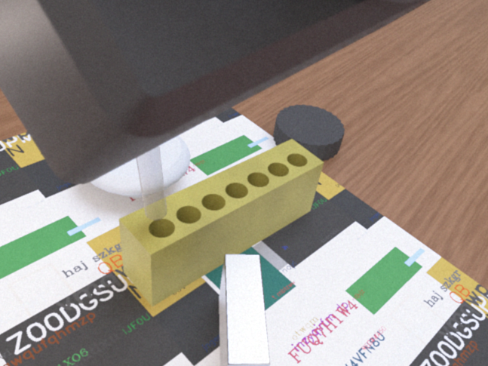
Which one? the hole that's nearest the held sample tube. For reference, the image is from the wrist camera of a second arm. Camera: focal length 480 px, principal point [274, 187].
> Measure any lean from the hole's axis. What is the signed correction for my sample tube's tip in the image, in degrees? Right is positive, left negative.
-4°
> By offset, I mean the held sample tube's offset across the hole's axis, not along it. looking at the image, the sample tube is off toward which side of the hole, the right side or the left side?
the left side
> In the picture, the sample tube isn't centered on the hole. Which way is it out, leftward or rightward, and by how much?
Leftward, 2.8 mm
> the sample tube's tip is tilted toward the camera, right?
no
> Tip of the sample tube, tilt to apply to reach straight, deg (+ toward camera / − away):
5°
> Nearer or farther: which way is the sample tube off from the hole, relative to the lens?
Farther
